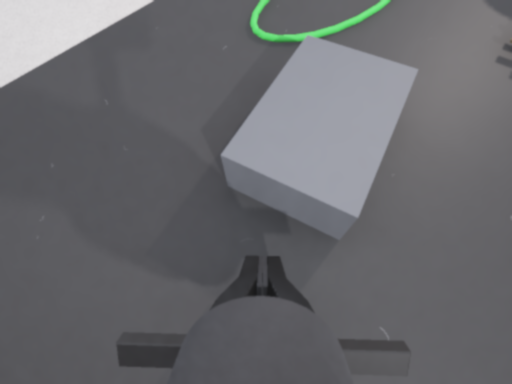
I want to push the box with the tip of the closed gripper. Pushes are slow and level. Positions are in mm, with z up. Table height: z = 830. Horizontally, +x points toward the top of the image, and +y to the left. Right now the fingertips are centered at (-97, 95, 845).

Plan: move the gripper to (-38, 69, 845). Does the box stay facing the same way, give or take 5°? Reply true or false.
true

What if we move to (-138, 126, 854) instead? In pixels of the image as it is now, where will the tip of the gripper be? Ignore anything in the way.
(200, 345)
